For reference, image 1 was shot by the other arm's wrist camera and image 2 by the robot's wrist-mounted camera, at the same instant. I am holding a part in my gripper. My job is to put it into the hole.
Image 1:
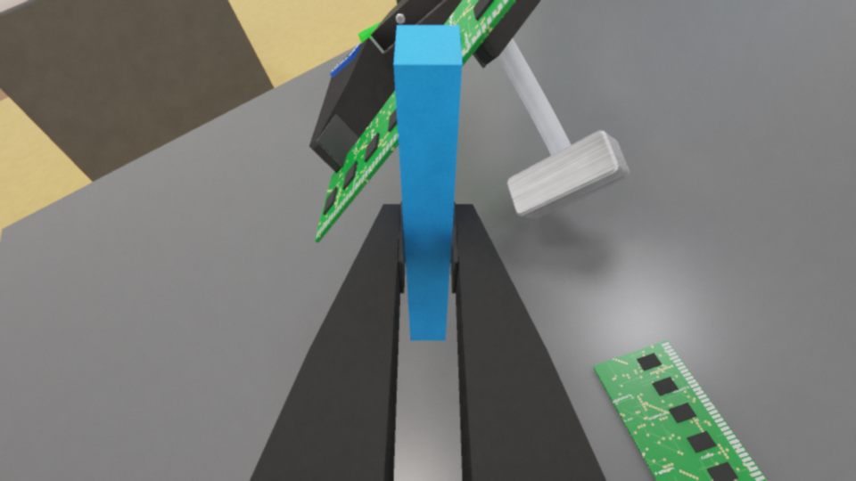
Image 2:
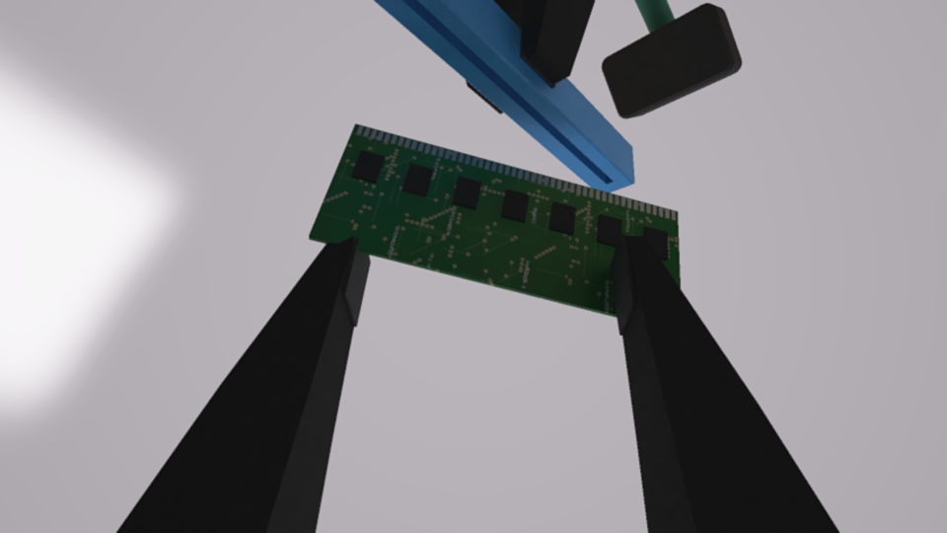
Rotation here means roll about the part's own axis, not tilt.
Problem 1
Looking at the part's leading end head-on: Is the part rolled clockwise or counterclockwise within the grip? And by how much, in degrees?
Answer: 12 deg counterclockwise

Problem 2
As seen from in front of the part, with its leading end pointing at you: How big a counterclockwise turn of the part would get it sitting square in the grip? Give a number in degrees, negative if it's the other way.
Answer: -12

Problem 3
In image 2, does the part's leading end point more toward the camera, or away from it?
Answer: Away

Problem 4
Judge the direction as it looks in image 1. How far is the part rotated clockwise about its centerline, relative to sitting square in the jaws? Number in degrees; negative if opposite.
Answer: -12
